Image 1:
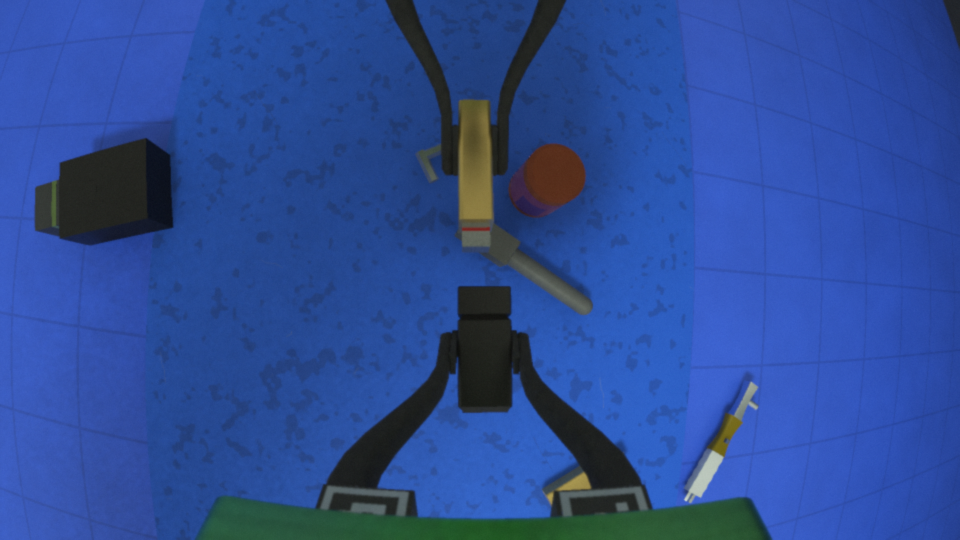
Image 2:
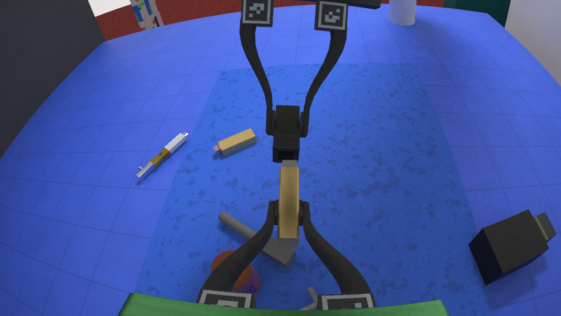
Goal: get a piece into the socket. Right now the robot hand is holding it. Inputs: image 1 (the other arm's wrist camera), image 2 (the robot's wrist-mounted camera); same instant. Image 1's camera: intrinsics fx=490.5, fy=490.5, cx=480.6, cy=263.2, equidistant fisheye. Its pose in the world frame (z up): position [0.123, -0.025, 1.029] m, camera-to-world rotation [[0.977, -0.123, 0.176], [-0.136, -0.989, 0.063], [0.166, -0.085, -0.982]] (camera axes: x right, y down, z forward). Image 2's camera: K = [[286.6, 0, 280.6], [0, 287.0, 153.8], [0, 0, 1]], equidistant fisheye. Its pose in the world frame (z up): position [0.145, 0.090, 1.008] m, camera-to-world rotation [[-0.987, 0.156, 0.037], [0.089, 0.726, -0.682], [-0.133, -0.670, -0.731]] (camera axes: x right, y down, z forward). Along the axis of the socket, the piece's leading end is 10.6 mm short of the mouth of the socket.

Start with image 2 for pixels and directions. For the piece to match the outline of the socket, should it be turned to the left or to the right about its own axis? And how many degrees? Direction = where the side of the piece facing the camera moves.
Unclear from this view: somewhere between 19.0° left and 11.0° right. A closer look or another angle would help.
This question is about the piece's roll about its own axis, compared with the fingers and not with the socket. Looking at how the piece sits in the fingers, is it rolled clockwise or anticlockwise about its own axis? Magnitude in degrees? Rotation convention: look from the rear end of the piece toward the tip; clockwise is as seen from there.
Unclear from this view: somewhere between 24.0° clockwise and 5.0° anticlockwise. I'd look again from closer, or from another side.
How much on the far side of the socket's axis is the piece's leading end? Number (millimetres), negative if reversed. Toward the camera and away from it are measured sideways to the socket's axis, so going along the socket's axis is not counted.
-7.1
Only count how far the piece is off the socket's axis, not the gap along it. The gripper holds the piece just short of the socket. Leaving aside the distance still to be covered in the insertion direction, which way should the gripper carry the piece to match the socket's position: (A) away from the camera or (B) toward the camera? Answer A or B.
A
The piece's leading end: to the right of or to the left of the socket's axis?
Right
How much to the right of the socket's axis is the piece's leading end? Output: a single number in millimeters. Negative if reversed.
+2.4
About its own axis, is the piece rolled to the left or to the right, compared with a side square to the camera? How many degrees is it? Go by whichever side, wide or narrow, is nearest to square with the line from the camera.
Hard to tell from this view: somewhere between 10.0° left and 20.0° right. I'd look again from closer, or from another side.
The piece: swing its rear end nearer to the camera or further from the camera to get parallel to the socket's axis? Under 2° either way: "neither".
neither
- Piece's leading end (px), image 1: (475, 249)
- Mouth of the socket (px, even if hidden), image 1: (483, 289)
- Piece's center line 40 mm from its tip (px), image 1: (474, 124)
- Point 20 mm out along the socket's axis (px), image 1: (483, 224)
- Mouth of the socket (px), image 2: (285, 155)
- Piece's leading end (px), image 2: (289, 164)
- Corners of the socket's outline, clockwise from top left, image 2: (278, 150), (293, 151), (293, 160), (277, 159)
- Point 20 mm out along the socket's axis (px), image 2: (284, 185)
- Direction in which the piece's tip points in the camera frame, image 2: [0.03, -0.81, 0.59]
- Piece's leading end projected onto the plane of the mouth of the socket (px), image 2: (290, 148)
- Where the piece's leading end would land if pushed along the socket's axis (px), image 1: (476, 286)
